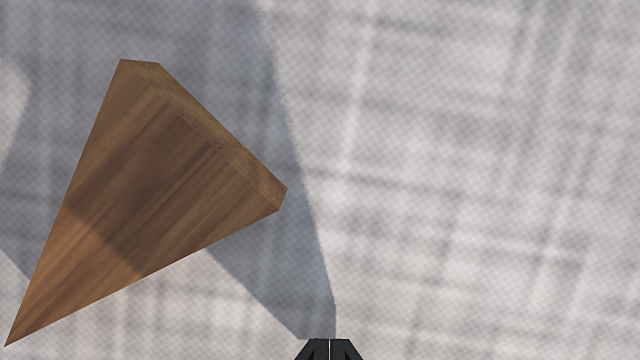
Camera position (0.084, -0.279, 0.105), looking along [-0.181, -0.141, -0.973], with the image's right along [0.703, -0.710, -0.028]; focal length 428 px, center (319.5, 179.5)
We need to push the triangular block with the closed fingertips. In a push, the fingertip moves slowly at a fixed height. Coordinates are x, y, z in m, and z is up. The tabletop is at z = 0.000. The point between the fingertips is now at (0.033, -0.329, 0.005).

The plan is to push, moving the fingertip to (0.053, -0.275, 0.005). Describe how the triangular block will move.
It slides, and turns counterclockwise by about 35° (seen from above).
